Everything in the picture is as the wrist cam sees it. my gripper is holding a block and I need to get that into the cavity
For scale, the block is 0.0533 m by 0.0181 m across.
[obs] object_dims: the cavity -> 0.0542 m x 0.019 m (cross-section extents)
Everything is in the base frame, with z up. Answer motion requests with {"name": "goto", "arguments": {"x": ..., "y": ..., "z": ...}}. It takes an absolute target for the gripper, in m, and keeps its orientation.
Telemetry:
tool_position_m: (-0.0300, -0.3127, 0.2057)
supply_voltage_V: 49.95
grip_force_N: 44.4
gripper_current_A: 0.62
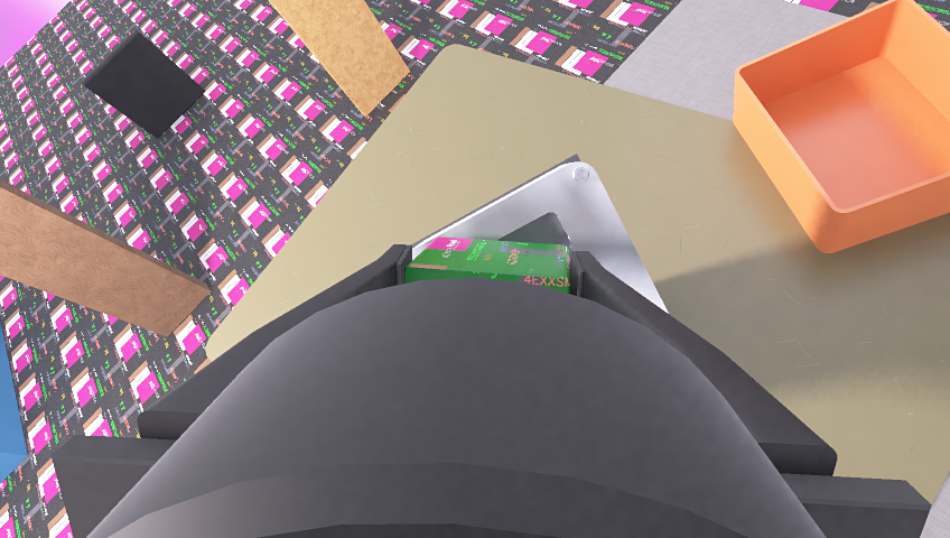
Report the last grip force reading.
44.4 N
